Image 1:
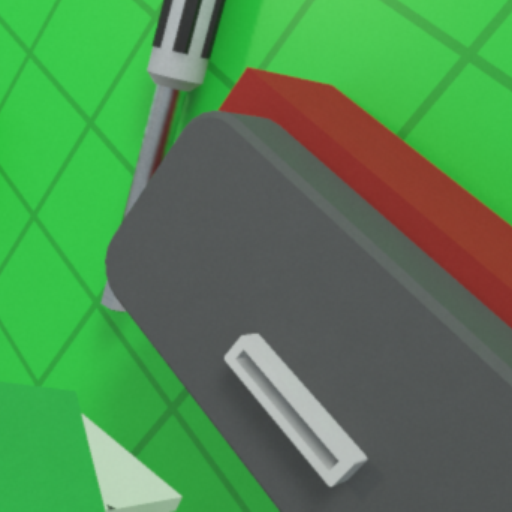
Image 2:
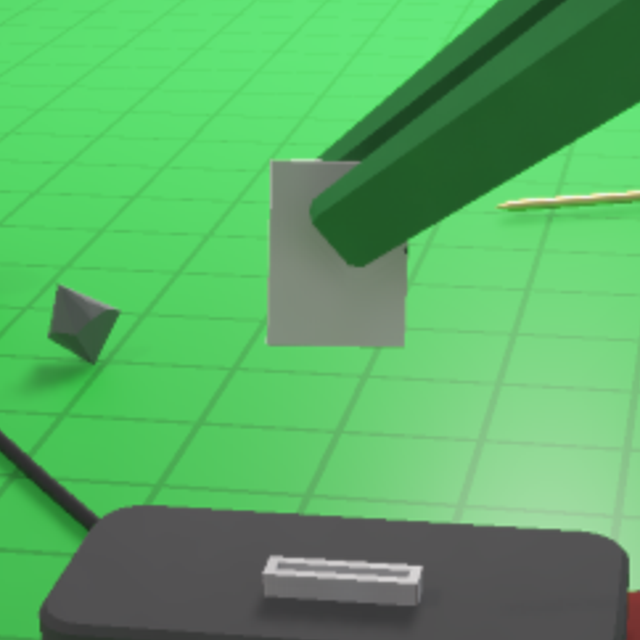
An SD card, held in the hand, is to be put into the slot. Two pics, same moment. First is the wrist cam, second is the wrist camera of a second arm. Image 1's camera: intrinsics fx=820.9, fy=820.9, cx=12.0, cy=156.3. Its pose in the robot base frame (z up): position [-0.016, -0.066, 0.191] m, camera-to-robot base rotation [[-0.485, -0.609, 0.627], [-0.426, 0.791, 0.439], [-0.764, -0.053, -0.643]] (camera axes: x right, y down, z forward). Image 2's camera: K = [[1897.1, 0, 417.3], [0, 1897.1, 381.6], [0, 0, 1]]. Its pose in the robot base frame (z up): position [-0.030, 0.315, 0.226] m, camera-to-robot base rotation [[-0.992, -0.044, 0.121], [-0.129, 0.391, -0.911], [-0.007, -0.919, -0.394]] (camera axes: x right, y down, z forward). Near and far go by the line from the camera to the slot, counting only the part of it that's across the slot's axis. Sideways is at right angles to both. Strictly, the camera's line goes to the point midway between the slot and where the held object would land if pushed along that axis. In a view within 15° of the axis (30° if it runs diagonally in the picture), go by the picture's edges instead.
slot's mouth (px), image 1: x=284, y=407
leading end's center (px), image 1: x=114, y=449
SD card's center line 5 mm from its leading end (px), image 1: x=94, y=450
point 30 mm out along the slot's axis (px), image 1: x=177, y=435
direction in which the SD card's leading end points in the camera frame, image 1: [0.64, 0.21, 0.73]
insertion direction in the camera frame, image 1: [0.76, 0.05, 0.64]
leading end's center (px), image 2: x=335, y=346
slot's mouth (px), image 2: x=342, y=569
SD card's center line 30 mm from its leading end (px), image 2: x=340, y=173
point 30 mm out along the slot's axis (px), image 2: x=338, y=420
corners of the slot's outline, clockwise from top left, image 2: x=278, y=562, x=410, y=570, x=408, y=577, x=275, y=569
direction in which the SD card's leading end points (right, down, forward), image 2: [-0.04, 0.98, 0.19]
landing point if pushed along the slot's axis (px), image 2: x=341, y=569
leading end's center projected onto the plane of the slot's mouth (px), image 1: x=283, y=405
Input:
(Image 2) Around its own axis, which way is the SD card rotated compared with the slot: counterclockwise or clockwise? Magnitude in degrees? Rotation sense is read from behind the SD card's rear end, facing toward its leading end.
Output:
counterclockwise, 17°
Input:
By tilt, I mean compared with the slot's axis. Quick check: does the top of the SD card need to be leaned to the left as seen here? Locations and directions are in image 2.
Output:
Yes.
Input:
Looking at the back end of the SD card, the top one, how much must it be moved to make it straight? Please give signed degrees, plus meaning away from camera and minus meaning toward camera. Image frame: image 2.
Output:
-12°
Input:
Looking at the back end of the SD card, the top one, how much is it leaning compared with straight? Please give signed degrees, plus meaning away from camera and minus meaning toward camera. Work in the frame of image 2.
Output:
+12°
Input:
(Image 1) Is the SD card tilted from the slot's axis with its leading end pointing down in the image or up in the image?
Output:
down
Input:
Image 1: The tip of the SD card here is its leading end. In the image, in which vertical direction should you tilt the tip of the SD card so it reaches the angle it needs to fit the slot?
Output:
Up
